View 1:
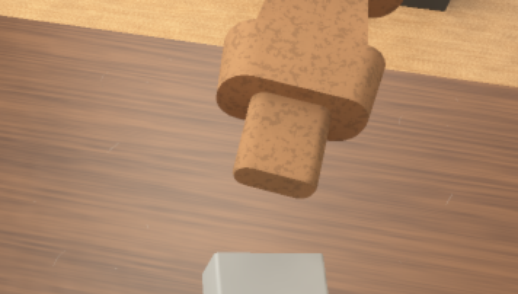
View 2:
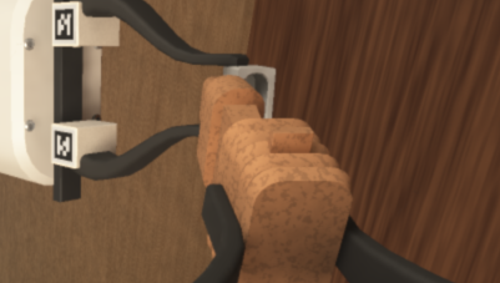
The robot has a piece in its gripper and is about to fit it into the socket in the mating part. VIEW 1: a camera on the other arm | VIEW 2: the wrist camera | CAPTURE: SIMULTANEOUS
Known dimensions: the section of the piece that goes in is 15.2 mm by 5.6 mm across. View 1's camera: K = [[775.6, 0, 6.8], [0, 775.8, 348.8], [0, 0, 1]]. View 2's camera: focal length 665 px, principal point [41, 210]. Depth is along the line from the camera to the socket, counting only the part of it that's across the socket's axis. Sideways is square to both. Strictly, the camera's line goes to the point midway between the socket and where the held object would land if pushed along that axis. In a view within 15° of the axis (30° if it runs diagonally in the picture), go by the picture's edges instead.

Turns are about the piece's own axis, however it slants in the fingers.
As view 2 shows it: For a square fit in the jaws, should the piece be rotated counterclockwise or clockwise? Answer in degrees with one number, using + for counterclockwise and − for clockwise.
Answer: -2
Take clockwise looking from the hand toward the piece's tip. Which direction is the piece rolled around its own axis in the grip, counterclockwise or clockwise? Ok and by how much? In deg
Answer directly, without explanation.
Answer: Counterclockwise, 2 degrees
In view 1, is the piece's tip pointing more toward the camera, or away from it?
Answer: Toward
